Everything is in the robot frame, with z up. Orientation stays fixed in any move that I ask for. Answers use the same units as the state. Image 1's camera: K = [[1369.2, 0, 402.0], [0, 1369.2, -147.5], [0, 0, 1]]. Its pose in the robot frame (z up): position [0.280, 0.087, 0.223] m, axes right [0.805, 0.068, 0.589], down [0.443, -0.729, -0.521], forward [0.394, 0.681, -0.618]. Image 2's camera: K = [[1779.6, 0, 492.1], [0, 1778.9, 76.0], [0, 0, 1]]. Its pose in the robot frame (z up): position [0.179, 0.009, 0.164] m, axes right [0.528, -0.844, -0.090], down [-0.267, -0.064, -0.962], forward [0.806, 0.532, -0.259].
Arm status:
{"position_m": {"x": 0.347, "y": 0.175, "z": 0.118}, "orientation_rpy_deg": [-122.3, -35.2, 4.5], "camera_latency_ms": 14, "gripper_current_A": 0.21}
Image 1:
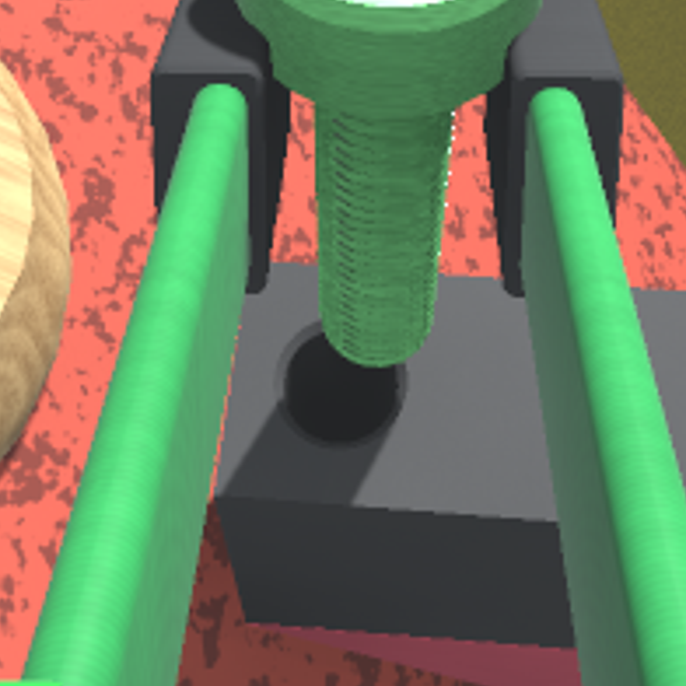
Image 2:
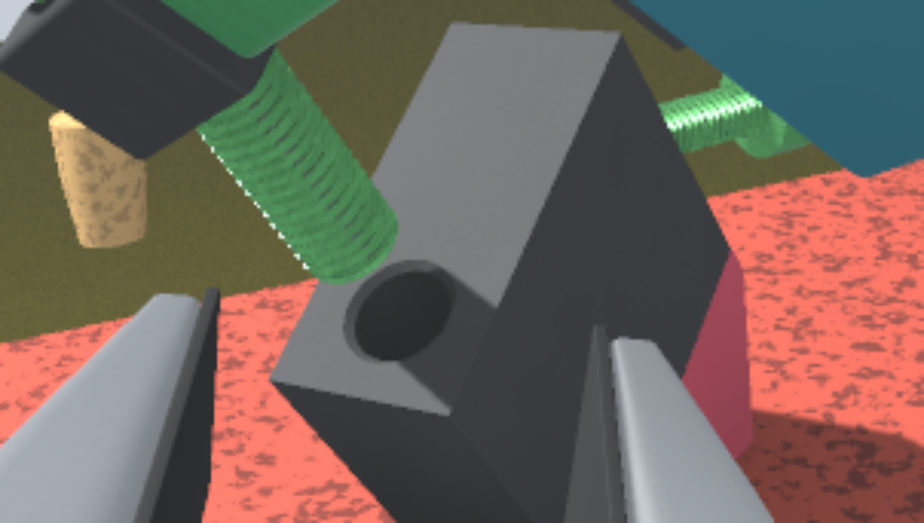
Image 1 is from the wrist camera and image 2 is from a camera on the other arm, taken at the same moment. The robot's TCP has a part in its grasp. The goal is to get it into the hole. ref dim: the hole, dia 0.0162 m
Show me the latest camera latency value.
14 ms

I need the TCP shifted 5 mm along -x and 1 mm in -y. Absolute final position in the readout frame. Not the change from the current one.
{"x": 0.342, "y": 0.174, "z": 0.118}
